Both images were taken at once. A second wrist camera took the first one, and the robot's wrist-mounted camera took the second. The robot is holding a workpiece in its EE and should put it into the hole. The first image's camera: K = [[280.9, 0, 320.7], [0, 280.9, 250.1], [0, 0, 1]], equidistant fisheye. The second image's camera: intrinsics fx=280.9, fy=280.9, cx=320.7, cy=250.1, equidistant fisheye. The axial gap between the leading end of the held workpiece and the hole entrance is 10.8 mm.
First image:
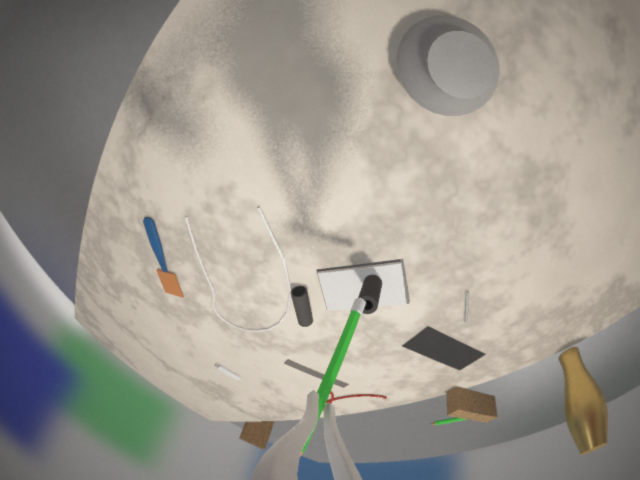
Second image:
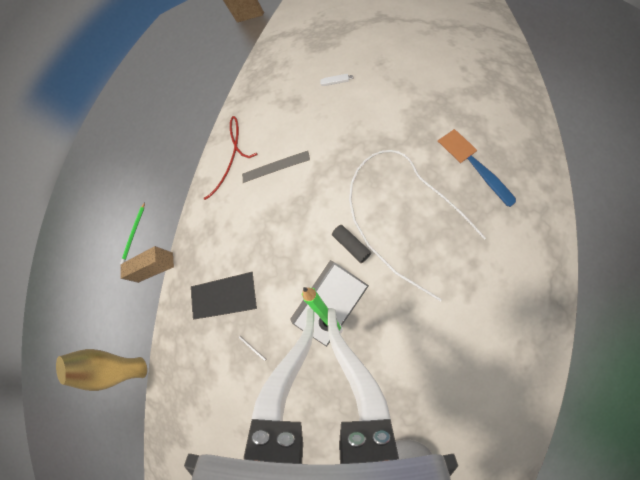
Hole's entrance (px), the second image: (327, 322)
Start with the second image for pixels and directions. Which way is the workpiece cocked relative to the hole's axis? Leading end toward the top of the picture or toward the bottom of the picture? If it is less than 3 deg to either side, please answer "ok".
Down
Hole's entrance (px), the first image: (366, 305)
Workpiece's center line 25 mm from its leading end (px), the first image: (349, 330)
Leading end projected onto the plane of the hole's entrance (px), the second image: (338, 327)
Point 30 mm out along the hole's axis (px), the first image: (360, 329)
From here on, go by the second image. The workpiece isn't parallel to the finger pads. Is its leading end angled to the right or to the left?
Right
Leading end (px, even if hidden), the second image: (338, 329)
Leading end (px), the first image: (360, 300)
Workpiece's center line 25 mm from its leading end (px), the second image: (333, 324)
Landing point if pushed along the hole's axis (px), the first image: (362, 293)
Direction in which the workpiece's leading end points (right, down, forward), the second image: [0.19, 0.43, 0.88]
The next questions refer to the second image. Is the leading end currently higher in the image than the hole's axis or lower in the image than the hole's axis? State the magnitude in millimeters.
5 mm lower
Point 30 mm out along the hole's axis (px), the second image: (327, 328)
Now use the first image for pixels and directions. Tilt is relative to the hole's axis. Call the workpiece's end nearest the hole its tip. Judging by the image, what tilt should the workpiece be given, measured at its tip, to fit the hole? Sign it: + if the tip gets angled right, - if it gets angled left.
-3°
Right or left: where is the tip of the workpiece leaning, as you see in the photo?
right
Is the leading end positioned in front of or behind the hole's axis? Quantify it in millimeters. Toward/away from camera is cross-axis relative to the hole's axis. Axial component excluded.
9 mm in front
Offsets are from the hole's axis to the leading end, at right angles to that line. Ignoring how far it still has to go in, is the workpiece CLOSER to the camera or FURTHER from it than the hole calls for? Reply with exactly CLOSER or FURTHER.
CLOSER
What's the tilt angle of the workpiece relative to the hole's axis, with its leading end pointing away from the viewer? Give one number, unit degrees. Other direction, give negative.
-22
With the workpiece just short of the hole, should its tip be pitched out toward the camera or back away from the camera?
Back away from the camera
